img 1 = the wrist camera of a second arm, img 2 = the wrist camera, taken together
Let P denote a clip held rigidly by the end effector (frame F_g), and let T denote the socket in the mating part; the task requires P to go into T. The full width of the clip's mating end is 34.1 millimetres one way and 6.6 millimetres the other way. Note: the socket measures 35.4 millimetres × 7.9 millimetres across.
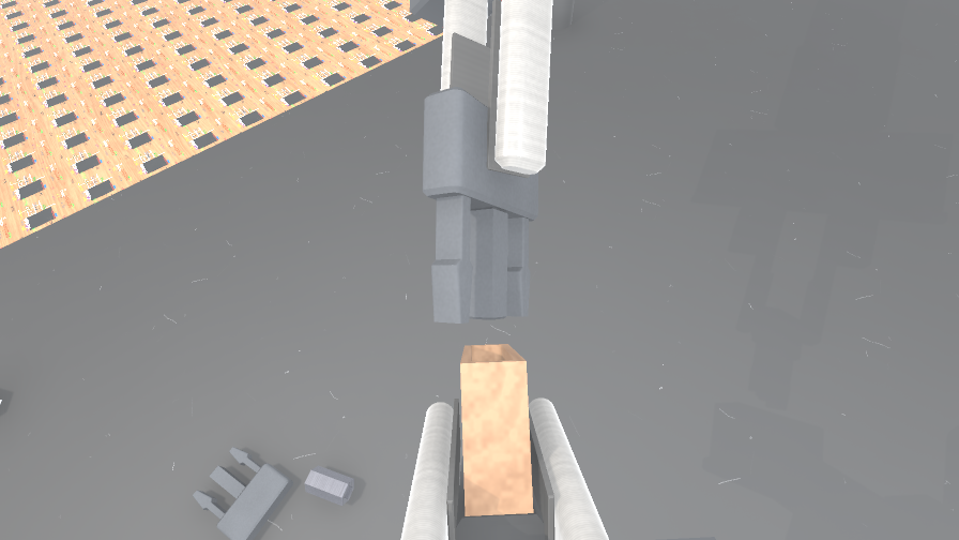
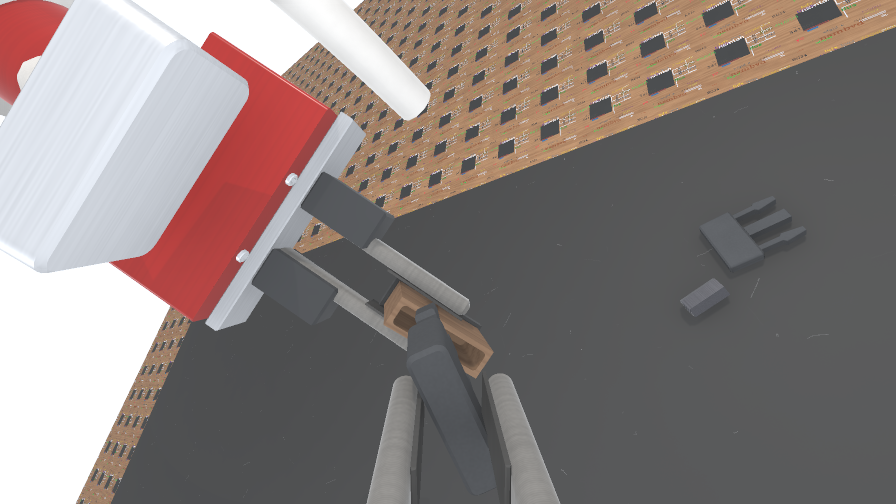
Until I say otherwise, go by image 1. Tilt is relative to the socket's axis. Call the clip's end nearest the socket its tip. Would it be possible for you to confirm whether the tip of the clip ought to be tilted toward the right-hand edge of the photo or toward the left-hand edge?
It ought to be tilted toward the right-hand edge.
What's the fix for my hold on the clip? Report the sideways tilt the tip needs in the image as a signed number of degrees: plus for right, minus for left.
3°
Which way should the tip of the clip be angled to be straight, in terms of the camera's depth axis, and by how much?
Toward the camera, 3°
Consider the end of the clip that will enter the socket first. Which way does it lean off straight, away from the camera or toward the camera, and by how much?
Away from the camera, 3°
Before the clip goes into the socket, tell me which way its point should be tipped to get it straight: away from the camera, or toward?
Toward
